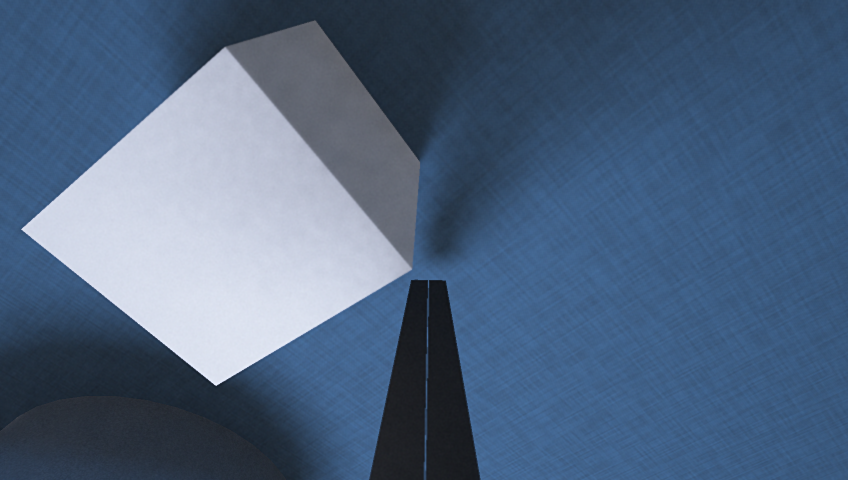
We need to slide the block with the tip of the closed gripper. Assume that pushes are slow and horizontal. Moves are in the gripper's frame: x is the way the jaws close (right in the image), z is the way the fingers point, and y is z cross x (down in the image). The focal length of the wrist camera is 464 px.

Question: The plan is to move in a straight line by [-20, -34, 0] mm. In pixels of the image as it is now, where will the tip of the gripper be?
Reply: [335, 162]

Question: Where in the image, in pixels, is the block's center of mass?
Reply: [269, 187]

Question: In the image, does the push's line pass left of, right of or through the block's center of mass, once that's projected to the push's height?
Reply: Right of it

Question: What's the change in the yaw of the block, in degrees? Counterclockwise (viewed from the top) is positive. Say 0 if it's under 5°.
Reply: 26

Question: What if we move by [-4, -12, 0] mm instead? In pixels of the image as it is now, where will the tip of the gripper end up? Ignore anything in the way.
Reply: [411, 252]

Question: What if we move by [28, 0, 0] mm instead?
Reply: [542, 297]
